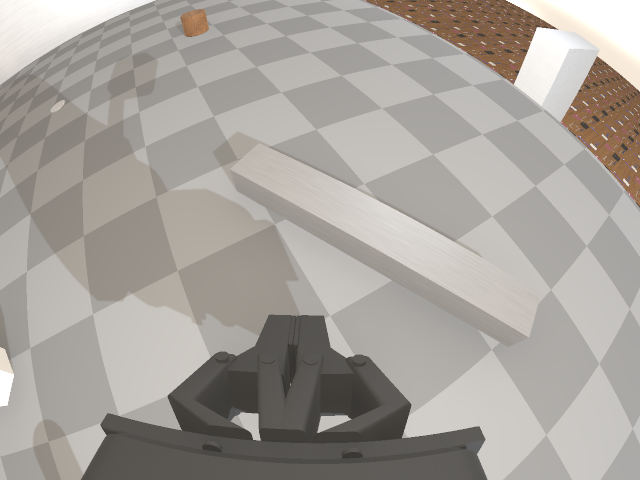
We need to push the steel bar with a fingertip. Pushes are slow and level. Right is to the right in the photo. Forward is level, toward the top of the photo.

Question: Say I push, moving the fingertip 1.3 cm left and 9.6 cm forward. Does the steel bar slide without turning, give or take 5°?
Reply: No
